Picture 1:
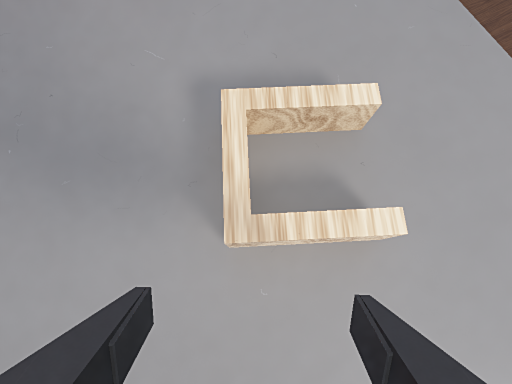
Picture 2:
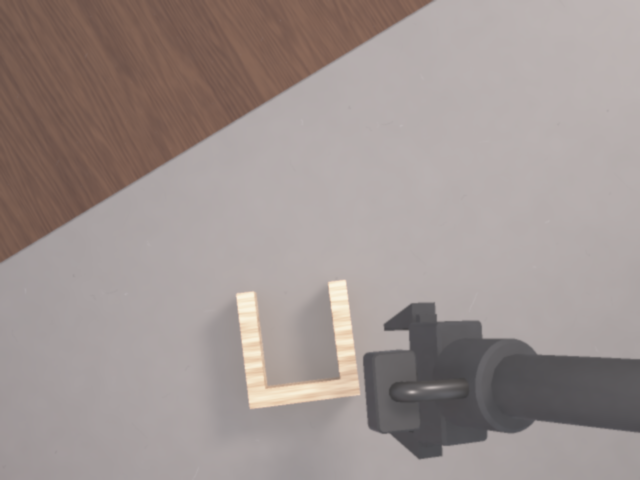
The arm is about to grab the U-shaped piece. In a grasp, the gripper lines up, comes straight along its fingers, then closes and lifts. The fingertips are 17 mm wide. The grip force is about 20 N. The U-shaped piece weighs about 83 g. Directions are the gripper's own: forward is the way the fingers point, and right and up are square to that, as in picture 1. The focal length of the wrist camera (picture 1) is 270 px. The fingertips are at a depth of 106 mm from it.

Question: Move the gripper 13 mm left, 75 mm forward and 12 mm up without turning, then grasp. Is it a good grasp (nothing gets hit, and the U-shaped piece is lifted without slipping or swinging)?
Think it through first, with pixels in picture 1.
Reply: Open fingertips: [175, 212] and [295, 217]
Their height above the table: 9 mm
Way in: a finger hits the U-shaped piece at [302, 239].
Answer: No.

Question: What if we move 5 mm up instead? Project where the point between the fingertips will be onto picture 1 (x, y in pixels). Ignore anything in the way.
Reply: [252, 296]

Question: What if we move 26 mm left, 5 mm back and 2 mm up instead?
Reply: [181, 310]

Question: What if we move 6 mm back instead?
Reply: [252, 319]
